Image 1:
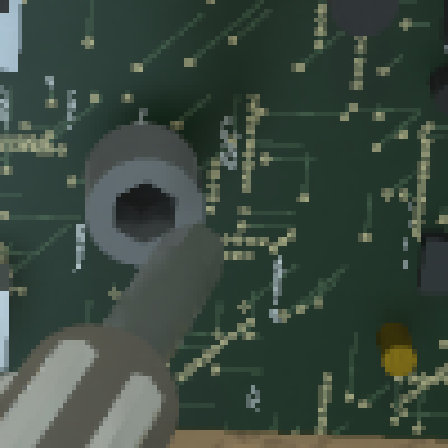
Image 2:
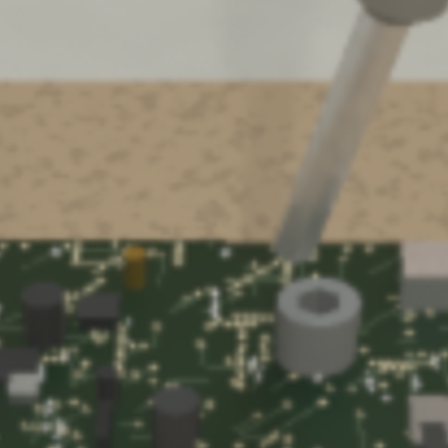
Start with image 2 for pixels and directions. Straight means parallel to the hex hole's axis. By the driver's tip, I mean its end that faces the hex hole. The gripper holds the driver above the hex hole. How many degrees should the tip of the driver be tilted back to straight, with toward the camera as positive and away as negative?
+8°

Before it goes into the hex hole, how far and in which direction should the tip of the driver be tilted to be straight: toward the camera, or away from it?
8° toward the camera

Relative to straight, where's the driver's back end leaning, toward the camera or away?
It's leaning toward the camera.

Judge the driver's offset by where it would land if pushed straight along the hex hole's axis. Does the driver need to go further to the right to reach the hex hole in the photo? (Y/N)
Y

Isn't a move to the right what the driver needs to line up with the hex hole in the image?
Yes

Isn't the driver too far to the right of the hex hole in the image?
No

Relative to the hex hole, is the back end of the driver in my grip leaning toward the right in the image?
Yes

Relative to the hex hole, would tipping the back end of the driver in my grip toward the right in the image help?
No

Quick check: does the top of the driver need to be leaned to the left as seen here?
Yes.
